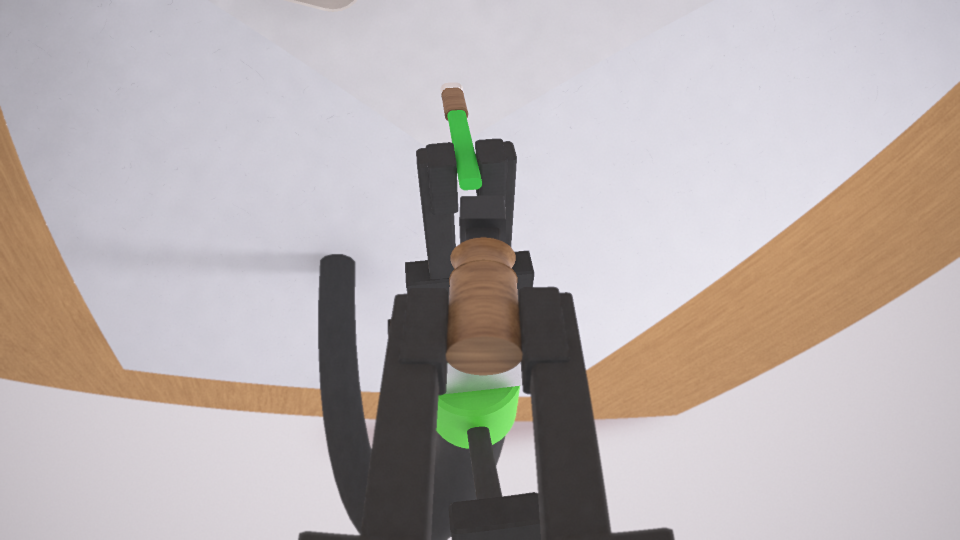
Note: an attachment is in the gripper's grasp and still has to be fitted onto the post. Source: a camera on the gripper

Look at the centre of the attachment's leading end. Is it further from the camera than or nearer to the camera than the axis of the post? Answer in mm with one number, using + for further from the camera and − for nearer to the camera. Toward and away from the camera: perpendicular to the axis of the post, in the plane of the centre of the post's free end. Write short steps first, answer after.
Leading end at [482, 209], post at [470, 184]
Gap along the axis ≈ 12.0 mm
Pushed straight on, it lands at [478, 189]
Its miss has a component of 7.0 px further from the camera
Scale that way ≈ 2.37 px/mm
Offset = 7.0 / 2.37 = 3.0 mm
Answer: 3.0

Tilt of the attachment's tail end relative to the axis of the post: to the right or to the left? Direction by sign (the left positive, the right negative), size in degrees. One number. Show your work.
Leading end at [482, 209]
50 mm back along its center line: [483, 317]
If it were straight, that would be at [506, 321]
The difference has a component of 21.6 px to the left
At about 3.83 px/mm, that's 21.6 / 3.83 = 5.6 mm
Its tail end leans asin(5.6 / 50) = 6° that way, so its leading end points to the right
Answer: 6

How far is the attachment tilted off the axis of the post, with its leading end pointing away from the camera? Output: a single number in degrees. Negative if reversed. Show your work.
Leading end at [482, 209]
50 mm back along its center line: [483, 317]
If it were straight, that would be at [506, 321]
The difference has a component of 7.2 px nearer to the camera
At about 2.53 px/mm, that's 7.2 / 2.53 = 2.8 mm
Its tail end leans asin(2.8 / 50) = 3° that way, so its leading end points further from the camera
Answer: 3
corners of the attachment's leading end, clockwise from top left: [460, 195], [504, 195], [503, 223], [461, 223]
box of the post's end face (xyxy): [459, 177, 482, 190]
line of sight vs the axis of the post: 34°
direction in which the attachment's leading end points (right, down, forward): [0.00, -0.65, 0.76]
